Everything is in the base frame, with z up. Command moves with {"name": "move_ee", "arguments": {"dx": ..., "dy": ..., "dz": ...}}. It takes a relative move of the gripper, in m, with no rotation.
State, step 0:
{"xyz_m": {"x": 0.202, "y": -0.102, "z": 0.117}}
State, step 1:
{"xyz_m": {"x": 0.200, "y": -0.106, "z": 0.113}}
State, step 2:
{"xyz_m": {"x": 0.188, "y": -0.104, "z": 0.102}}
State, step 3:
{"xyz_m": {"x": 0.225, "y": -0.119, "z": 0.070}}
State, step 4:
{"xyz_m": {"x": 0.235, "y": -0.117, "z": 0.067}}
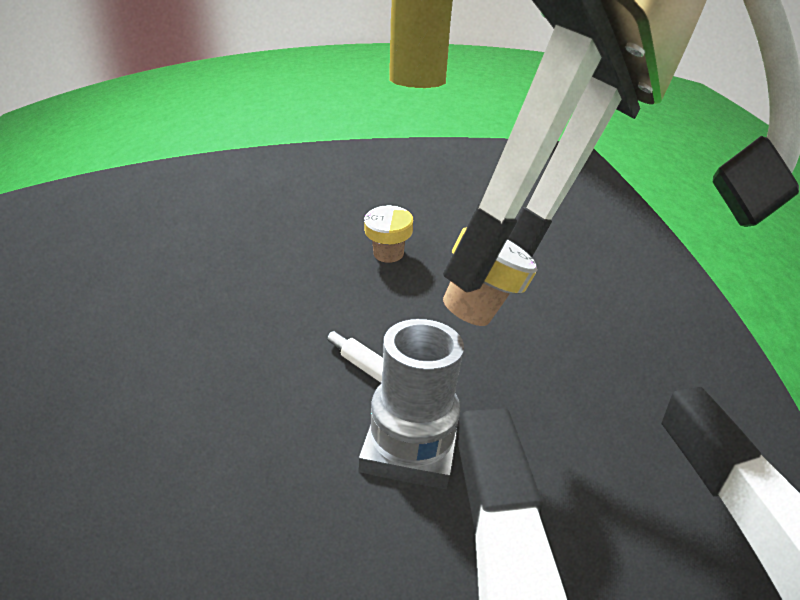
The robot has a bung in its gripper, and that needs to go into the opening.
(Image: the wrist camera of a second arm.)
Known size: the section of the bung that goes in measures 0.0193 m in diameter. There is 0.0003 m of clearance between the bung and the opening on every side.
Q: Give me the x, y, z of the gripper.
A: {"x": 0.235, "y": -0.117, "z": 0.067}
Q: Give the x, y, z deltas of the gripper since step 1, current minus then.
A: {"x": 0.035, "y": -0.011, "z": -0.046}
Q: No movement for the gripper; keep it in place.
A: {"name": "move_ee", "arguments": {"dx": 0.000, "dy": 0.000, "dz": 0.000}}
